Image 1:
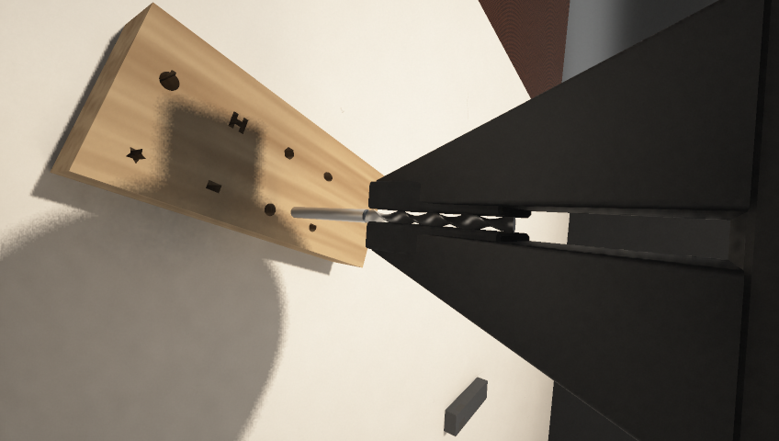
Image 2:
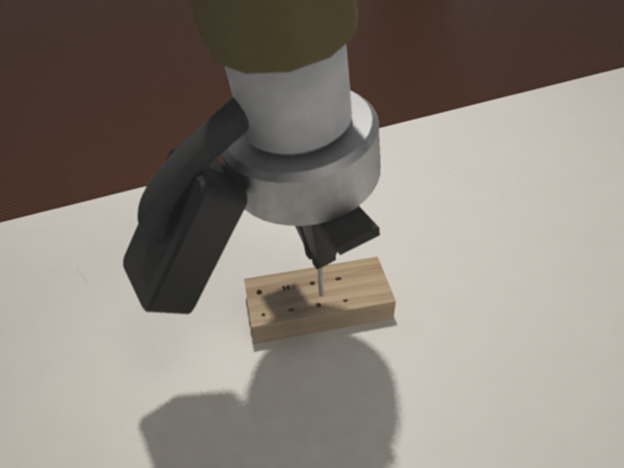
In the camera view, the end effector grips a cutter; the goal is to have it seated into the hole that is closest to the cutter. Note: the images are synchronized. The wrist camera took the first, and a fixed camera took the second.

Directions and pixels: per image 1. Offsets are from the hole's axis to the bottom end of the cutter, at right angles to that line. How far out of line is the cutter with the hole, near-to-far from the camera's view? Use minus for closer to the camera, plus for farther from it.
+2.2 mm
